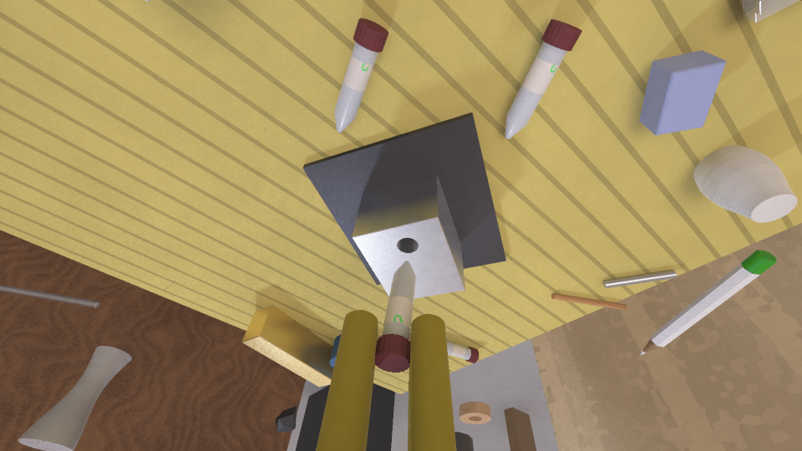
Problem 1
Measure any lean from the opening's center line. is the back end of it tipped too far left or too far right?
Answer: left
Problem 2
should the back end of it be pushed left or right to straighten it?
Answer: right
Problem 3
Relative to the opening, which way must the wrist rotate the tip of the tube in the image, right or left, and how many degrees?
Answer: Left, 4 degrees
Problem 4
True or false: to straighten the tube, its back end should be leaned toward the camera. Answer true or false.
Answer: false
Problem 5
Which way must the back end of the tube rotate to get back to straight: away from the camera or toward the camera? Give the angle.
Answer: Away from the camera, 4°
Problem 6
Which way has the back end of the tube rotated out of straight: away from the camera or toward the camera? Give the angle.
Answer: Toward the camera, 4°
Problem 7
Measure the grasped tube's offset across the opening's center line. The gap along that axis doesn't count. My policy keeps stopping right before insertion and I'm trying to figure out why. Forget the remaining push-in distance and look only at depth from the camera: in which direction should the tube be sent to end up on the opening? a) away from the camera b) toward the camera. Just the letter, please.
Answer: a
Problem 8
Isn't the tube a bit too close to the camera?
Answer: Yes
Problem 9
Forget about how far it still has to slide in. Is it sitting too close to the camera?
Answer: Yes
